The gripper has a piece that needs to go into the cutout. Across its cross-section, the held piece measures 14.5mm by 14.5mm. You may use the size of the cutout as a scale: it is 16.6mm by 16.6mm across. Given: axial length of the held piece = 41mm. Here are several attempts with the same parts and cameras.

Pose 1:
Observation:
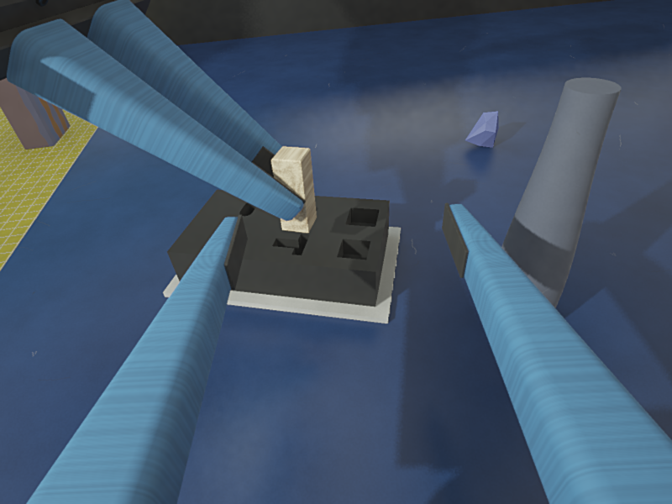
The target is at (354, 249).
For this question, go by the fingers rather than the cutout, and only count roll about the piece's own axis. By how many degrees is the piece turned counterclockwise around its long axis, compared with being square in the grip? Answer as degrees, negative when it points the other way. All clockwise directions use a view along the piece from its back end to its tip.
-6
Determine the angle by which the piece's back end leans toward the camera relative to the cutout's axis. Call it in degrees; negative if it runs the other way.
-1
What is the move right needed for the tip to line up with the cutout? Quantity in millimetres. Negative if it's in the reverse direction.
28.5
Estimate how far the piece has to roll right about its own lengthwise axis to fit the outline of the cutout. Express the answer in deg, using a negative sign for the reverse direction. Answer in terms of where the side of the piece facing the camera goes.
3
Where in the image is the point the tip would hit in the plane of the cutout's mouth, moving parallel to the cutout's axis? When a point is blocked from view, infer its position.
(303, 251)

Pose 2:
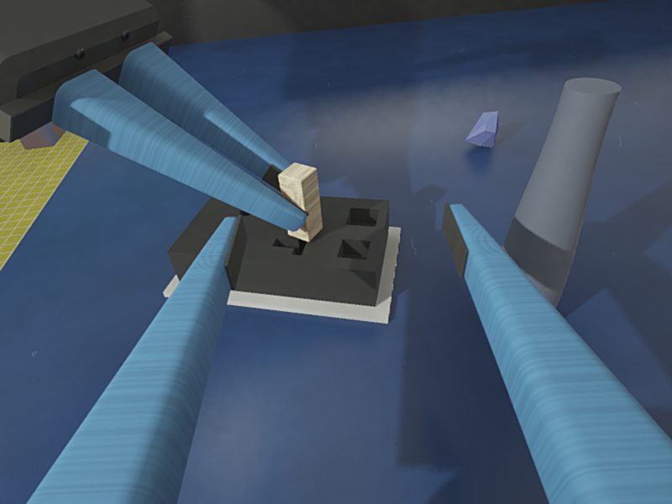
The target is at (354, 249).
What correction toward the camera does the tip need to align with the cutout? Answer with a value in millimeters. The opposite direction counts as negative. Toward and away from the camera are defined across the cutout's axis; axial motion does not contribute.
17.3
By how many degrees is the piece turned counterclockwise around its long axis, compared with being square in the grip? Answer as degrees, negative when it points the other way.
-20
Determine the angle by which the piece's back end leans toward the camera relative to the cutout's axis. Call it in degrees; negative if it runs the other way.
1
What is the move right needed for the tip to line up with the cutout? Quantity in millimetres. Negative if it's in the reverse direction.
27.0
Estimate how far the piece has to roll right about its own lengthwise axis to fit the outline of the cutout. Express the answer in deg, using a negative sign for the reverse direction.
20
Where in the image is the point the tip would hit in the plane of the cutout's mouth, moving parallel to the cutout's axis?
(306, 234)

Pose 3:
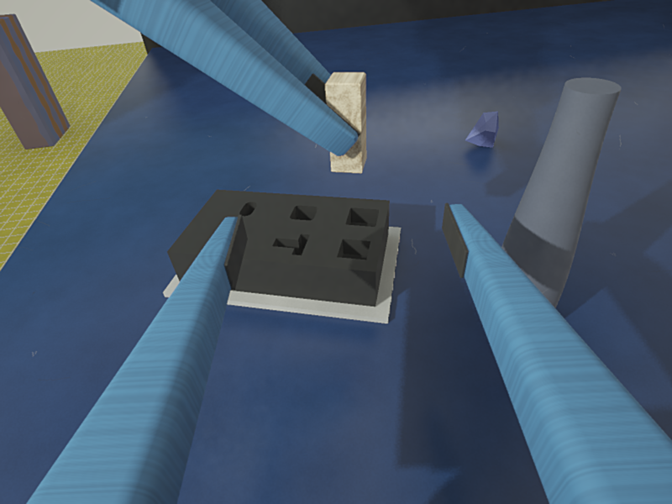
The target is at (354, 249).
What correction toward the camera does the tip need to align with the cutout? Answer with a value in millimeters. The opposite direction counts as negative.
0.1
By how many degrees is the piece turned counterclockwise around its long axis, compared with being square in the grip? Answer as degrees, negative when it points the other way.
0
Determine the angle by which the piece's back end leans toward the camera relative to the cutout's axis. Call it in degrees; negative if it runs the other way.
0
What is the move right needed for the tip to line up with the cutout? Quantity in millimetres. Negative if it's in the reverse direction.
0.8
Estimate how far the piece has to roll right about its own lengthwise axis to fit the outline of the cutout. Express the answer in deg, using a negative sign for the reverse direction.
0
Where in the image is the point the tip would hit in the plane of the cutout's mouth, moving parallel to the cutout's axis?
(352, 248)

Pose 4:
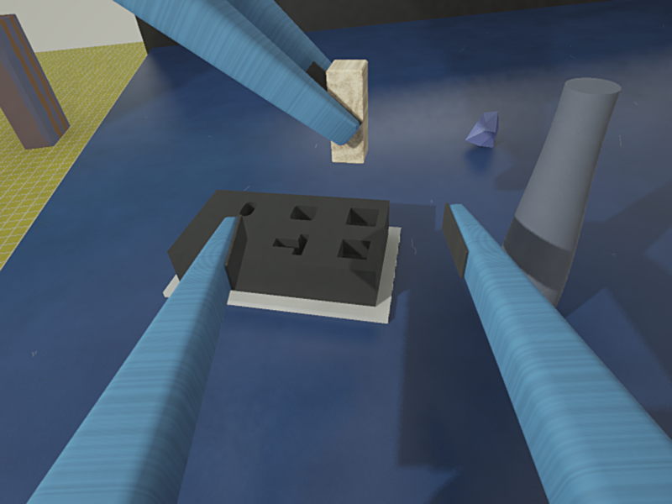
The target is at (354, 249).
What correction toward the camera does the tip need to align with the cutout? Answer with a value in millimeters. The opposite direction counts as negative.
0.0
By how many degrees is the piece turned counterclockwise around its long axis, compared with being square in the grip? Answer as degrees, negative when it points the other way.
0
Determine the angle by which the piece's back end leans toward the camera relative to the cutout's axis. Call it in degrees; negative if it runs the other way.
0
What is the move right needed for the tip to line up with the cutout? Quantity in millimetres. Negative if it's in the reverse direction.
0.0
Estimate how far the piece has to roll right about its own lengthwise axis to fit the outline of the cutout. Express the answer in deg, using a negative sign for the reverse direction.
0
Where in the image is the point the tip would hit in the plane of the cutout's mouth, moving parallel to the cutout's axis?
(354, 249)

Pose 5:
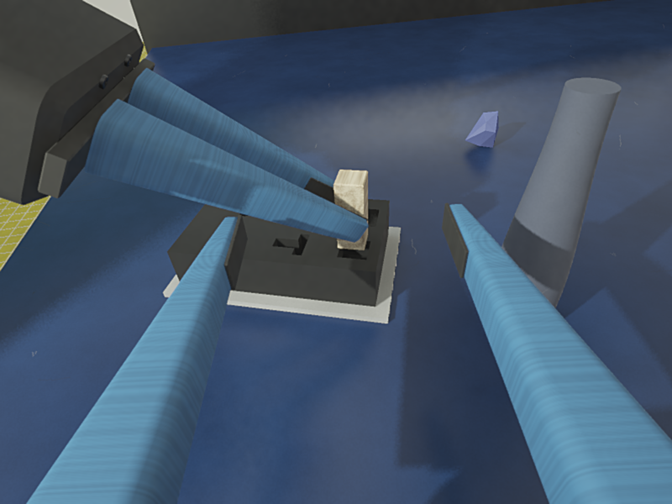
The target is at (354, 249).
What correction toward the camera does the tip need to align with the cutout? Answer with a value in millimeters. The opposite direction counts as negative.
1.0
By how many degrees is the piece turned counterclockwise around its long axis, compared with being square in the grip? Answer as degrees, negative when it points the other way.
-20
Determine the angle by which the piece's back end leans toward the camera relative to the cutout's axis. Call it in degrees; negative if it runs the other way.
0
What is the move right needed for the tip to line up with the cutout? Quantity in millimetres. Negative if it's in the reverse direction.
0.3
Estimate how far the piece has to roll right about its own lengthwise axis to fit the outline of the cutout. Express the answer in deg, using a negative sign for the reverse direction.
0
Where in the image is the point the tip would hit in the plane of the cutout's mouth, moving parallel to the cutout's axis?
(353, 247)

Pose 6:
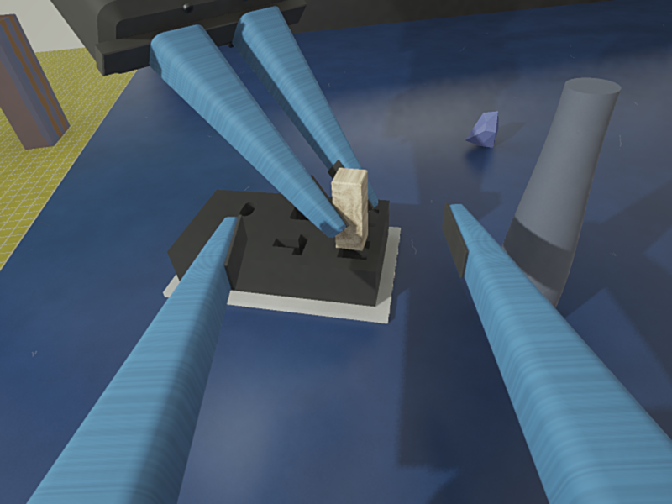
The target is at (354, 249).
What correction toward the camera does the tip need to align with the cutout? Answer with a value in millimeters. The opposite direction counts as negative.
-1.7
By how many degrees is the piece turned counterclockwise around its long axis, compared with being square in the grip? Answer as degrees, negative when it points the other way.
27
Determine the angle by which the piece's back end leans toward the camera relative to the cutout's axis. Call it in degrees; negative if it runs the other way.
0
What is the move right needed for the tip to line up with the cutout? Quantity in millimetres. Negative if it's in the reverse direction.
0.8
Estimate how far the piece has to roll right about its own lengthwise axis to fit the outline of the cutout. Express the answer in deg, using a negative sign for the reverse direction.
3
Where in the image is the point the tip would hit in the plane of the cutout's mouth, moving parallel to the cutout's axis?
(352, 250)

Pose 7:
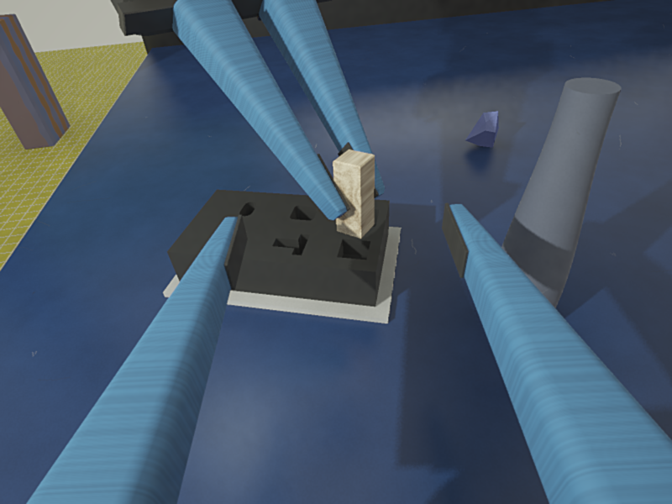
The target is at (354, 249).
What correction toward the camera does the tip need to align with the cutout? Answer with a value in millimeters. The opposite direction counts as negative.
-2.2
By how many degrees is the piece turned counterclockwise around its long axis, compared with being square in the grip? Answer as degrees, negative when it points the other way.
20
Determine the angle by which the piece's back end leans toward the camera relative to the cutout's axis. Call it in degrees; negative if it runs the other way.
-2
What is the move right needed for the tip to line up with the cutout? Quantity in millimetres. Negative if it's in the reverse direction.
-1.3
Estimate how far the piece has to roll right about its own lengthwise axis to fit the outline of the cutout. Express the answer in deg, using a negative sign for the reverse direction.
20
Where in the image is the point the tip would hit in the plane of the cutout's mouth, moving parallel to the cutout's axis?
(356, 251)

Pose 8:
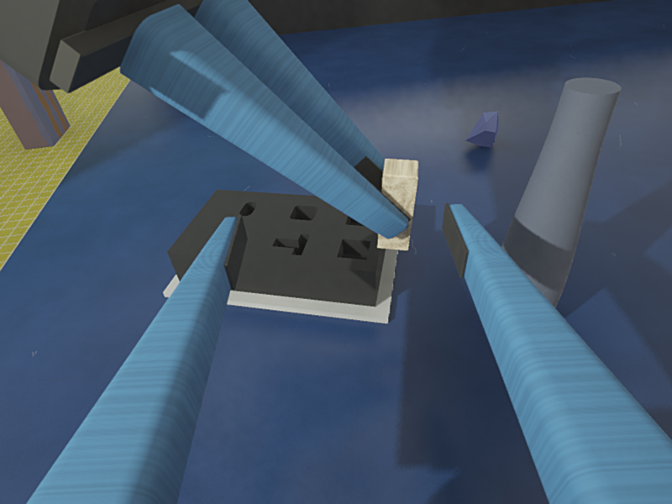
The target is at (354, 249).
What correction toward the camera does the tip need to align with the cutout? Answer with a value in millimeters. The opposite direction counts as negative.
-17.1
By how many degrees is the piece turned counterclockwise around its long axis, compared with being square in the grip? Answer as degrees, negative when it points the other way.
3
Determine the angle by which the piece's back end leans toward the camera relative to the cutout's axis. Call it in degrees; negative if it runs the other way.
1
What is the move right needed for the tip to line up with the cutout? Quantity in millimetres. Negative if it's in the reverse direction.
-20.6
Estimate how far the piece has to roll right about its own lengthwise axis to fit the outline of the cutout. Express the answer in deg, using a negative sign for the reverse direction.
-3
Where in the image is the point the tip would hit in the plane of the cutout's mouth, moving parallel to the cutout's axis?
(392, 269)
